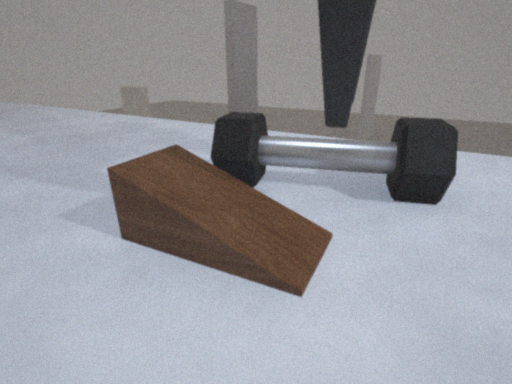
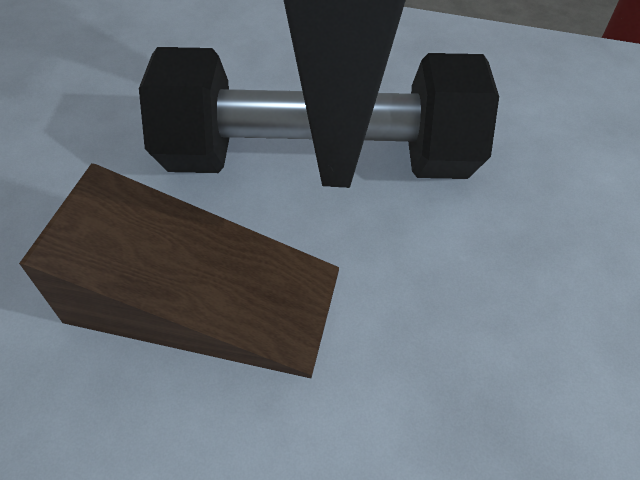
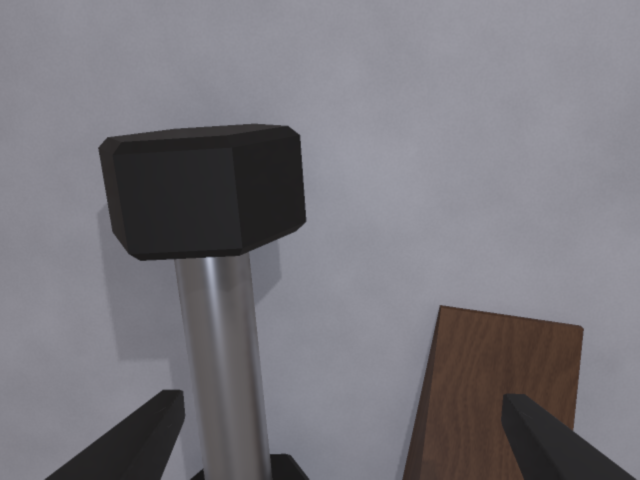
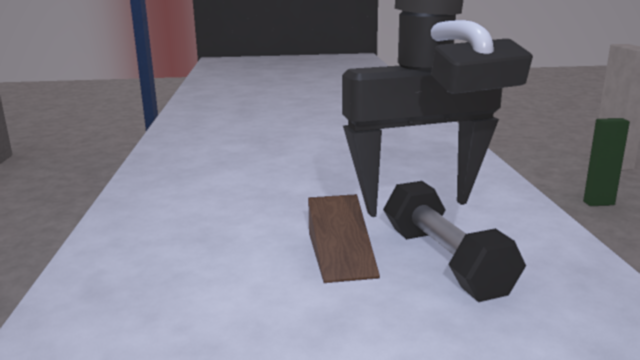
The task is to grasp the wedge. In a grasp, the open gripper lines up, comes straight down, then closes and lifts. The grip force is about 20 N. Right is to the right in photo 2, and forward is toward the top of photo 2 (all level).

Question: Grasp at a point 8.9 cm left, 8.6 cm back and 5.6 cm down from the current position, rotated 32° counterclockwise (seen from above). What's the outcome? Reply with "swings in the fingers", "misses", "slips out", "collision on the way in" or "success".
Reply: collision on the way in
